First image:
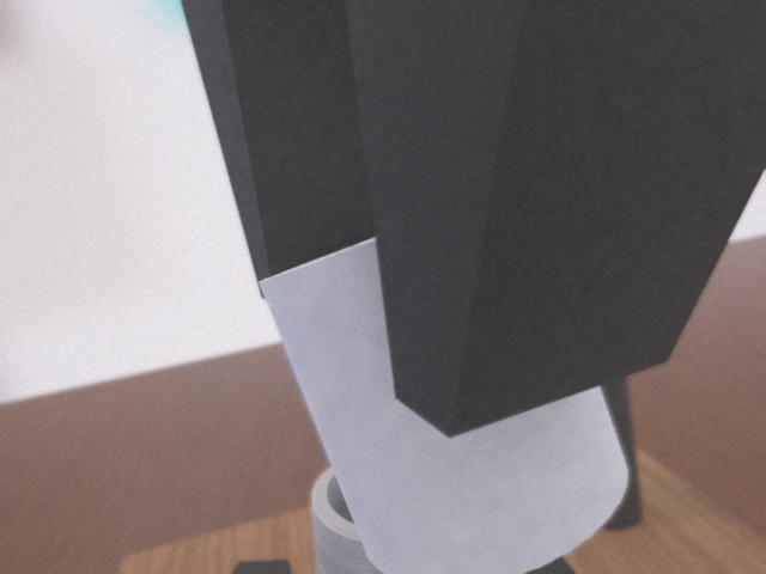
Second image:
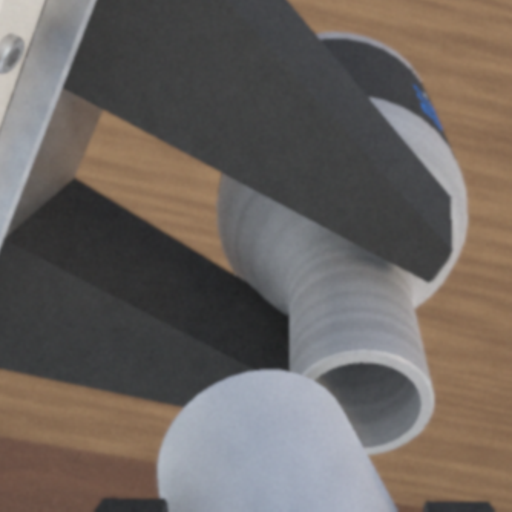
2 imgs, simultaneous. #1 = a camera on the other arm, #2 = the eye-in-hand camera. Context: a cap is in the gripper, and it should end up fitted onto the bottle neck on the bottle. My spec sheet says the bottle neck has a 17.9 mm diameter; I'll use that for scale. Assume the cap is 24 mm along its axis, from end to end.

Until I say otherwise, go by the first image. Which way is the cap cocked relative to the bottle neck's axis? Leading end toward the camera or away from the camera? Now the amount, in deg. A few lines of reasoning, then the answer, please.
If it were straight, the cap would be seen about 57° from end-on
It's seen about 62° from end-on
Its back end leans 62 - 57 = 5° away from the camera, so its leading end points toward the camera
Answer: Toward, 5°
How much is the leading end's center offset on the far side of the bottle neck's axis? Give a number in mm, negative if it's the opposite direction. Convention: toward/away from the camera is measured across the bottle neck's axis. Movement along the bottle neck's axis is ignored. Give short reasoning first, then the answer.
The first image: leading end at (489, 495), bottle neck at (395, 486)
The second image: leading end at (256, 457), bottle neck at (361, 406)
Let g be the gap along the axis, d the offset away from the first image's camera, and s the offset to the right in the first image
s ≈ 9.0 mm
In the first image it looks -1.0 mm out along the axis: 0.84 g + 0.54 d - 0.05 s = -1.0
In the second image it looks -13.1 mm across the axis (right is positive): 0.78 d - 0.63 s = -13.1
Solving: g = 5.5 mm, d = -9.5 mm
Answer: -9.5
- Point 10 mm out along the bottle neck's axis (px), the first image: (391, 400)
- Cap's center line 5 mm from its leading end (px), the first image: (470, 443)
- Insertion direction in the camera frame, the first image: [0.04, 0.97, 0.23]
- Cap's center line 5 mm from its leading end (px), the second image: (265, 485)
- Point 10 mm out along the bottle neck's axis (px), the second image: (369, 476)
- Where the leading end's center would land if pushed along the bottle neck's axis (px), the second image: (258, 421)
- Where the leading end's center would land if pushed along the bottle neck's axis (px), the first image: (489, 548)
